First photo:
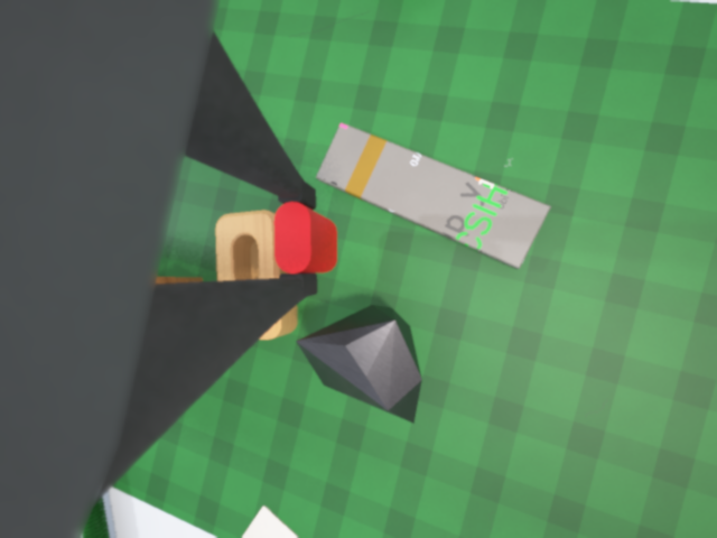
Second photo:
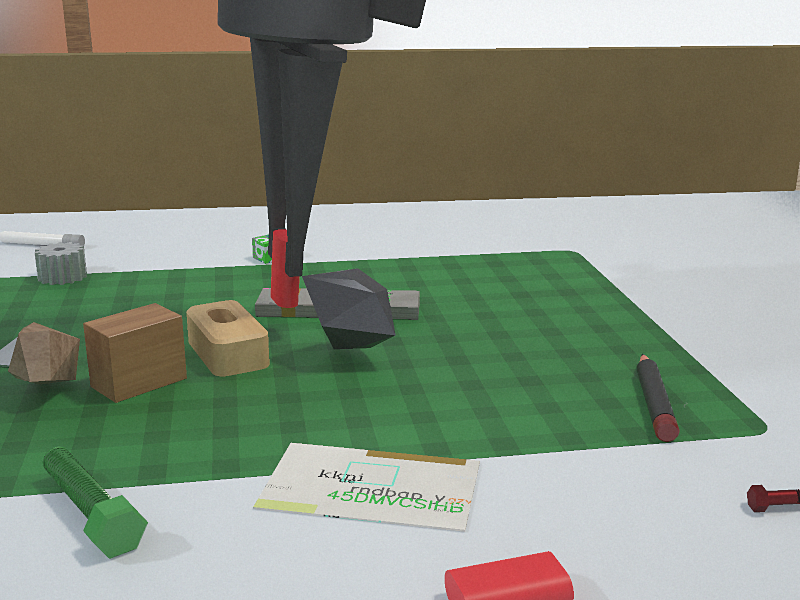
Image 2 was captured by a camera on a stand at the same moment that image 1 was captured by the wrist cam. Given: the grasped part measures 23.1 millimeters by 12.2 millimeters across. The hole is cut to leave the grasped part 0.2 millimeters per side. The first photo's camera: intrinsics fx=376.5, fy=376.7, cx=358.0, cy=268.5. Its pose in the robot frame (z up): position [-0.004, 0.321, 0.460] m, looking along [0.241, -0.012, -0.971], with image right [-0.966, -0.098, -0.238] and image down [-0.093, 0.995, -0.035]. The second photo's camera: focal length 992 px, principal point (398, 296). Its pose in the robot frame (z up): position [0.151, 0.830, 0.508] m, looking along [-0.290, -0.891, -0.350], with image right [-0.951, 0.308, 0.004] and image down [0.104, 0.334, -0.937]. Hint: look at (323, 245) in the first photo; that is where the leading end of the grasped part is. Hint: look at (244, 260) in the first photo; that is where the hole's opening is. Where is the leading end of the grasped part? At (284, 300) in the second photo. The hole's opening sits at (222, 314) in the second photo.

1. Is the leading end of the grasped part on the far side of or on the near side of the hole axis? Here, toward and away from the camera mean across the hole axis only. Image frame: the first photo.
Near side
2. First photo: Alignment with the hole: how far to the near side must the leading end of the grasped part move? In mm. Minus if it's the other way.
-35.7
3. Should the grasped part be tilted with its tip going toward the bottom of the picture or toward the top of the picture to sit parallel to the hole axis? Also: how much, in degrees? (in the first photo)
1 degree down
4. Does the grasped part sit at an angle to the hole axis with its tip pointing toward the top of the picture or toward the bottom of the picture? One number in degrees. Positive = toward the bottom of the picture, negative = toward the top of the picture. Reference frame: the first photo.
-1
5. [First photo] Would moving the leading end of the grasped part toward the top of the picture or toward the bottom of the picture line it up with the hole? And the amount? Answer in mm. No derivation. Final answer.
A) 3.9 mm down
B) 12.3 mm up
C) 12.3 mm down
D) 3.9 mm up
C
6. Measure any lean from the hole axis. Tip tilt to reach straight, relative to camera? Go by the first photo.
4° toward the camera.
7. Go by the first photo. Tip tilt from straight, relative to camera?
4° away from the camera.
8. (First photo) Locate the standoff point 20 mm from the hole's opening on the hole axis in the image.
(218, 257)
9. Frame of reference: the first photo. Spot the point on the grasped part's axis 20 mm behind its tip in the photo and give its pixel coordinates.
(309, 241)
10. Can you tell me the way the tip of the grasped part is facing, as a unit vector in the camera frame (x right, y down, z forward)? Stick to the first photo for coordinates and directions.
[0.17, 0.00, 0.99]
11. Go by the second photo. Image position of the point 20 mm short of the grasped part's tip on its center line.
(285, 267)
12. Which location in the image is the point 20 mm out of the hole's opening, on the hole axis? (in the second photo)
(219, 280)
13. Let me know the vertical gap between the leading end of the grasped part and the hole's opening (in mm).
0.8
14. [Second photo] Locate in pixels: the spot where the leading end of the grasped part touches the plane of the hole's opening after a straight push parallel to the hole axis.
(284, 301)
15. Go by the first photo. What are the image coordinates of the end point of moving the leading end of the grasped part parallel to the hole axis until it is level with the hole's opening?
(323, 245)
